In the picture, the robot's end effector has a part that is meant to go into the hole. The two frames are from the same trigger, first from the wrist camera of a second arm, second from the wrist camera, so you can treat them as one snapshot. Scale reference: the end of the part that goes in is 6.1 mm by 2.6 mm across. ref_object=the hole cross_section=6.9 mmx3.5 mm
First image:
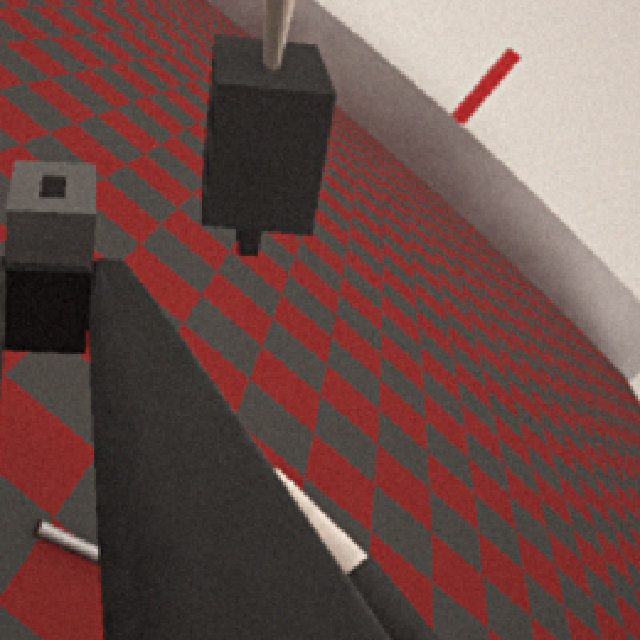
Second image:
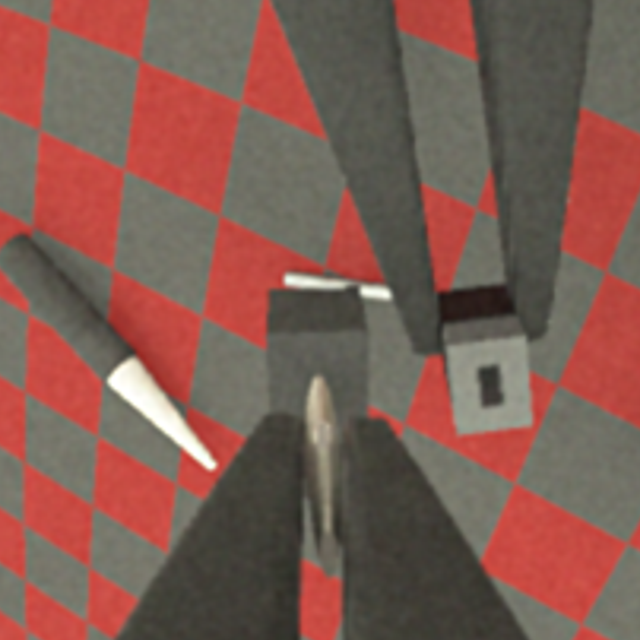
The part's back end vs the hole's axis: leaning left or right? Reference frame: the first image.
Left
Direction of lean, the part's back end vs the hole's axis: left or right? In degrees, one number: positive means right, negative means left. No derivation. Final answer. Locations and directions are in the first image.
-2
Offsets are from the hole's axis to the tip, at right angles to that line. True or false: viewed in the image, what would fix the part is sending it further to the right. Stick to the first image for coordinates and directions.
False
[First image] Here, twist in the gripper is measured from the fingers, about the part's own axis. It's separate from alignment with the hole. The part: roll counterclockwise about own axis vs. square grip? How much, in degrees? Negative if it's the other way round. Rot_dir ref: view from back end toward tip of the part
4
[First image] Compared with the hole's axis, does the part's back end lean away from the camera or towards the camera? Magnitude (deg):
1 degree towards
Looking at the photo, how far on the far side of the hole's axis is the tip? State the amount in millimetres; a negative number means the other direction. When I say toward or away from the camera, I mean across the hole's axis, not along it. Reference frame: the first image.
-10.8
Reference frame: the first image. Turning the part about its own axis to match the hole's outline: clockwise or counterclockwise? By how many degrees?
7 degrees counterclockwise
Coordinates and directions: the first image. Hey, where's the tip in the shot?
x=246, y=243
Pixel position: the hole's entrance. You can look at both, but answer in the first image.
x=53, y=185
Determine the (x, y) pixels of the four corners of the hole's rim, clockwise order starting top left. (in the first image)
x=41, y=174, x=66, y=175, x=65, y=197, x=39, y=196
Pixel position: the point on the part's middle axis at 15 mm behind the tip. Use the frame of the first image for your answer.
x=261, y=134
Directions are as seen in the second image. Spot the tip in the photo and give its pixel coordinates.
x=315, y=327
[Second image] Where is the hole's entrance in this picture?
x=491, y=386
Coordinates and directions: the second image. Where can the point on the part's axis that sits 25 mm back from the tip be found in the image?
x=319, y=399
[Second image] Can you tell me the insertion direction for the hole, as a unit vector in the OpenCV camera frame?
[-0.07, -0.50, 0.86]
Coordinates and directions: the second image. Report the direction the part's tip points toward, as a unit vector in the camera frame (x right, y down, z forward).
[-0.11, -0.47, 0.87]
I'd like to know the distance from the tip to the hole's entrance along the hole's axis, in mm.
0.3
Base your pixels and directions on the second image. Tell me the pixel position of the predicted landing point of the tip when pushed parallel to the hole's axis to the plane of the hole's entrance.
x=315, y=326
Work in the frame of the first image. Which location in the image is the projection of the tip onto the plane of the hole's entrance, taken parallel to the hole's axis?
x=246, y=245
